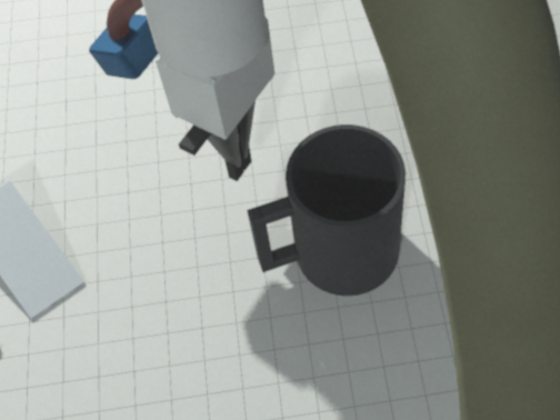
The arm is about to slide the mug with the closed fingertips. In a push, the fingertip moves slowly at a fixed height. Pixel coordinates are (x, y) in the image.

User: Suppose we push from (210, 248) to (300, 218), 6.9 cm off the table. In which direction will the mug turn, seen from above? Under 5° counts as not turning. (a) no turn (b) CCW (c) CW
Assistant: a
